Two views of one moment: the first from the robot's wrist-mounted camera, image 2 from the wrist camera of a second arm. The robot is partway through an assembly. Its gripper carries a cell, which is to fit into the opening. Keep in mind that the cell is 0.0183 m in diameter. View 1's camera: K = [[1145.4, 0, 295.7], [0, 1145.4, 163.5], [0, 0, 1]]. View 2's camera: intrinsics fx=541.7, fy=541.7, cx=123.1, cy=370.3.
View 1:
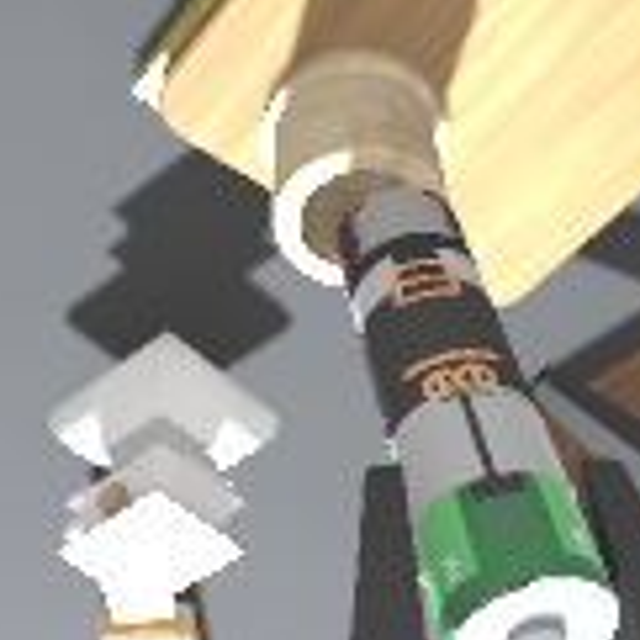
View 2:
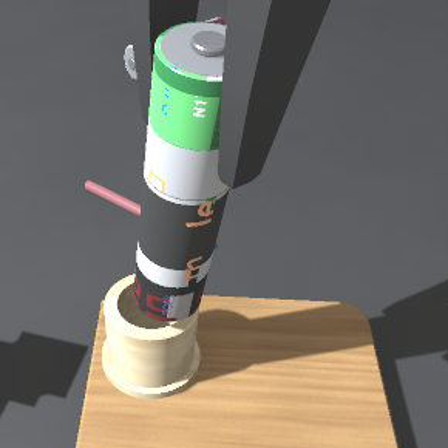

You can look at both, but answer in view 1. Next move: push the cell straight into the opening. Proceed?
No. Swing the cell's back end 7° left, pivoting on its tip. Move the cell 5 mm left and 1 mm away from the camera. Then slide it straight in.
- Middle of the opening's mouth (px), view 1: (362, 222)
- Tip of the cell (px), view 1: (396, 235)
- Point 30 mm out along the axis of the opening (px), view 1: (377, 365)
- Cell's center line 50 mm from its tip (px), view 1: (491, 514)
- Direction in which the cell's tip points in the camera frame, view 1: [-0.14, -0.57, 0.81]
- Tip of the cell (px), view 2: (167, 295)
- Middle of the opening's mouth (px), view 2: (151, 303)
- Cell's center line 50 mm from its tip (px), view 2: (195, 128)
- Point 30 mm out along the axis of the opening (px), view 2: (153, 213)
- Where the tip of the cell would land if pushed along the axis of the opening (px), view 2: (166, 310)
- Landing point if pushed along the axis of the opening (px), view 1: (392, 211)
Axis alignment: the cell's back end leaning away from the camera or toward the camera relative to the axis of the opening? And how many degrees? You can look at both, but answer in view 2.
Toward, 6°
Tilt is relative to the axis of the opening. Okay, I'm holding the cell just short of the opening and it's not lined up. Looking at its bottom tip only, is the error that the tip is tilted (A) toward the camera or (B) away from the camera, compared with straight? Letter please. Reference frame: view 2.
B
